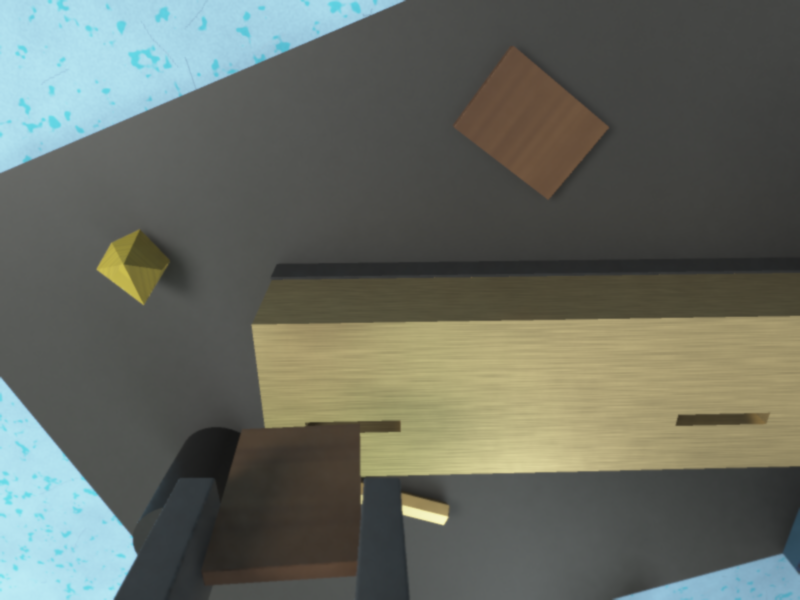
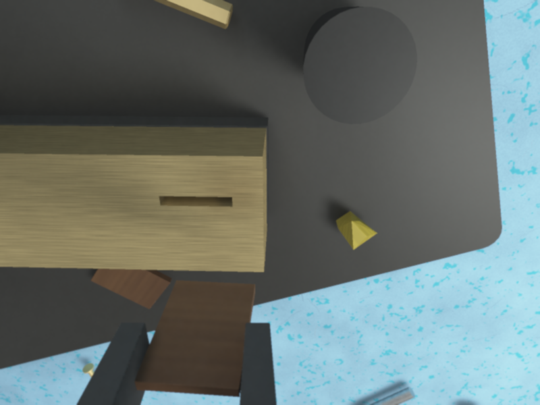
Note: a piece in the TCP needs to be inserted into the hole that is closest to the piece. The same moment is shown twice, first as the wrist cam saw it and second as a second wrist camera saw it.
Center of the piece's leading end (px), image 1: (302, 432)
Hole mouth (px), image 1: (353, 427)
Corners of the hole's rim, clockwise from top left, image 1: (304, 422), (400, 420), (400, 431), (306, 434)
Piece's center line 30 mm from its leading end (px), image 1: (288, 535)
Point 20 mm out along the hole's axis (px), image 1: (349, 476)
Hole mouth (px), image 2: (195, 201)
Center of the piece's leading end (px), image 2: (215, 285)
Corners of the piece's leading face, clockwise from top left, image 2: (176, 279), (255, 283), (255, 291), (177, 287)
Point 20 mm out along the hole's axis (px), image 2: (183, 231)
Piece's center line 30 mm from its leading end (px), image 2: (194, 361)
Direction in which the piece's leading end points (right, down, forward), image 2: [0.07, -0.51, 0.86]
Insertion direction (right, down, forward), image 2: [0.03, -0.51, 0.86]
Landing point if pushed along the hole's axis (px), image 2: (225, 241)
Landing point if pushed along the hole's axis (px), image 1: (313, 373)
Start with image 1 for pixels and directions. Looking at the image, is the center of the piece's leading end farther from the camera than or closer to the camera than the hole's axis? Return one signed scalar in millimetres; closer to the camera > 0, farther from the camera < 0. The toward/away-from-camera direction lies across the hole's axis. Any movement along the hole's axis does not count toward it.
17
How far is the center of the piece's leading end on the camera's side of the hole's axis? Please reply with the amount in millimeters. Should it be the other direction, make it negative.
17
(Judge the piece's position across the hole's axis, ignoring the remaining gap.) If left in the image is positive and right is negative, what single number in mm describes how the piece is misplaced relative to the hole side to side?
+13 mm
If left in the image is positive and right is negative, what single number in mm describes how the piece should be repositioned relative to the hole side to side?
-13 mm
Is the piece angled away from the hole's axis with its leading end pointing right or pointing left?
Left
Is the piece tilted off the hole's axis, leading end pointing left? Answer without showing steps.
Yes
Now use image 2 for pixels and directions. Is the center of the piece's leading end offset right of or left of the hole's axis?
Right
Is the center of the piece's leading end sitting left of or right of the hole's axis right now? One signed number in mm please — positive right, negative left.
16
